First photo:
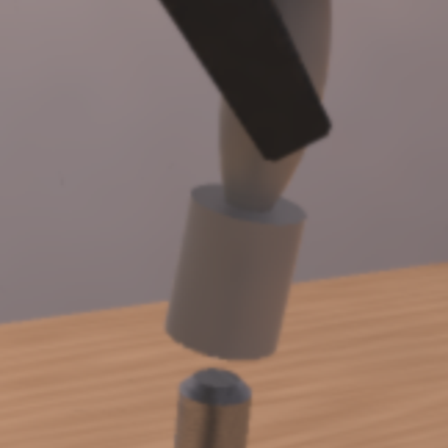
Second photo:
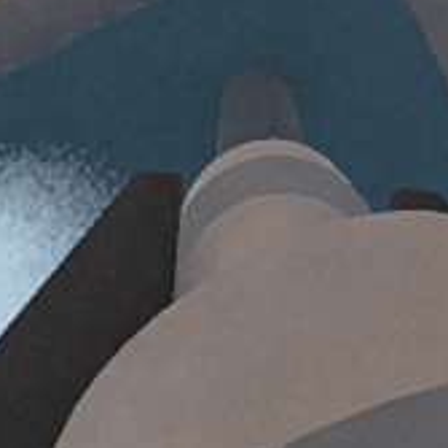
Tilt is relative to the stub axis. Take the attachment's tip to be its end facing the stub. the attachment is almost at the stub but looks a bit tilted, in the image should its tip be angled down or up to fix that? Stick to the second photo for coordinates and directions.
its tip should be angled up.
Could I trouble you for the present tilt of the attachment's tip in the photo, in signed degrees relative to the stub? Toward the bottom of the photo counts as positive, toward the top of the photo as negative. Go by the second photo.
+6°
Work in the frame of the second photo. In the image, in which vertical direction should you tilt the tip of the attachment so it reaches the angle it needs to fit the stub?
Up
